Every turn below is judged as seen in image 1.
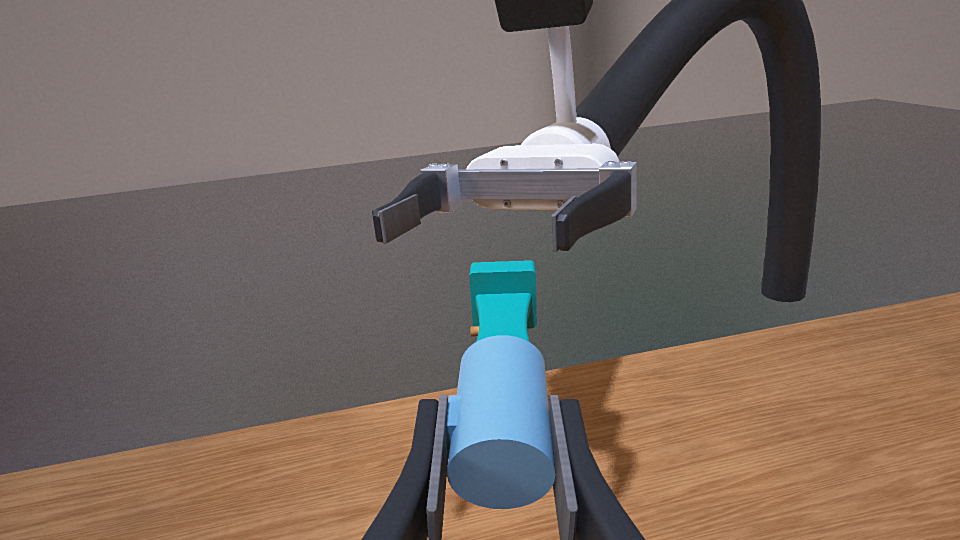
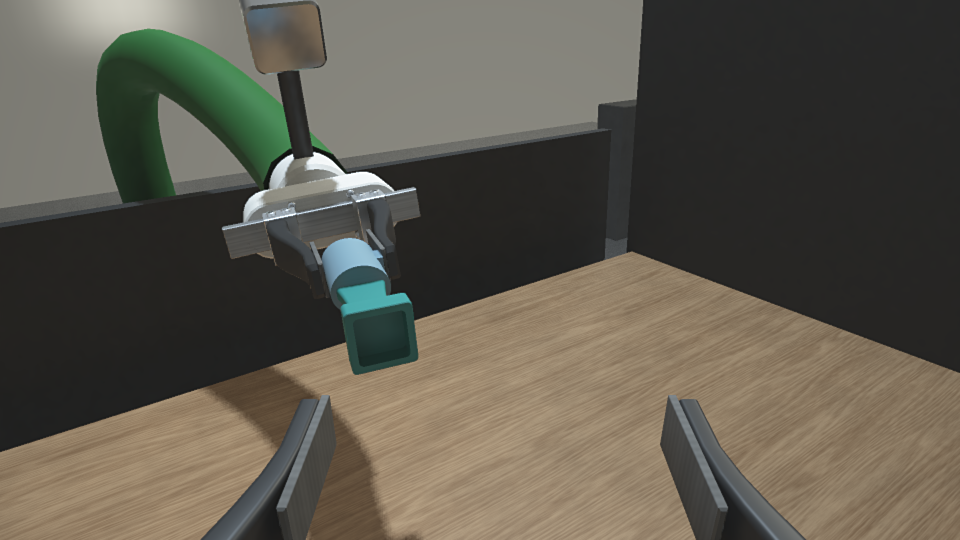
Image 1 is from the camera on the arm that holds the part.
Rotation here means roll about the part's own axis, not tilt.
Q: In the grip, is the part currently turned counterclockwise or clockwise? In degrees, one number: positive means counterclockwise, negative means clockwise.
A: 3
